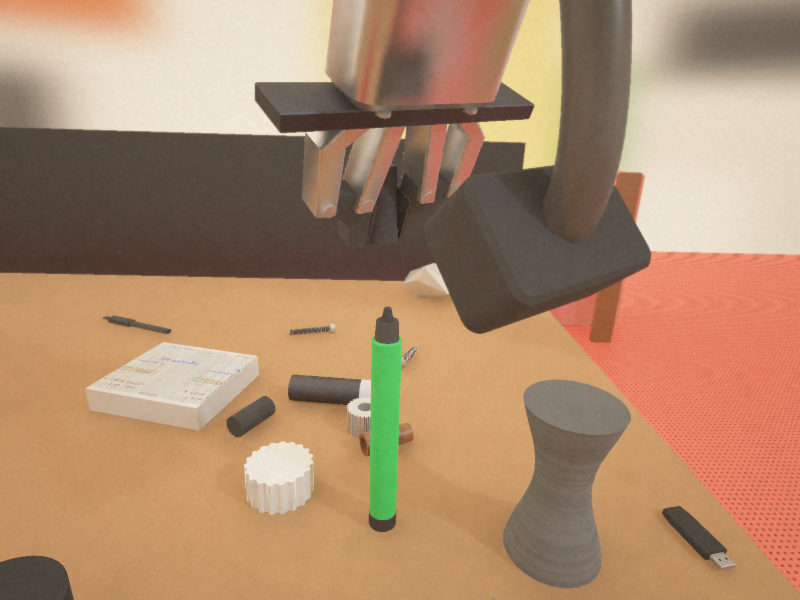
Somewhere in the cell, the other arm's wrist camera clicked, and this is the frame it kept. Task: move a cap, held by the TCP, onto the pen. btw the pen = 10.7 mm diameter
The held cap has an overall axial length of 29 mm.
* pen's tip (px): (387, 307)
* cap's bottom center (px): (379, 241)
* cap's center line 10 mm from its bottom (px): (379, 216)
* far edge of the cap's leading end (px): (380, 237)
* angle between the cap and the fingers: 27 degrees
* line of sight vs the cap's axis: 77 degrees
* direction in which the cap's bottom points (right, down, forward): [0.01, 0.94, 0.33]
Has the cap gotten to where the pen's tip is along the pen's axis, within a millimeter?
no
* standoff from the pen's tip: 28.4 mm
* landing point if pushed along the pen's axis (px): (378, 307)
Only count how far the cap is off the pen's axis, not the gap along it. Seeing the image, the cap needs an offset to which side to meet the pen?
The right
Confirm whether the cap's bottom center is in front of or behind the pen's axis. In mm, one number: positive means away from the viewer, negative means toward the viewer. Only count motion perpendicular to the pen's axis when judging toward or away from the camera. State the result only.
0.9
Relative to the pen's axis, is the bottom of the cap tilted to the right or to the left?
right
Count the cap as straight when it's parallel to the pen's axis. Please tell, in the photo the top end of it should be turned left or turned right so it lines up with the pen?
right
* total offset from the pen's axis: 3.9 mm
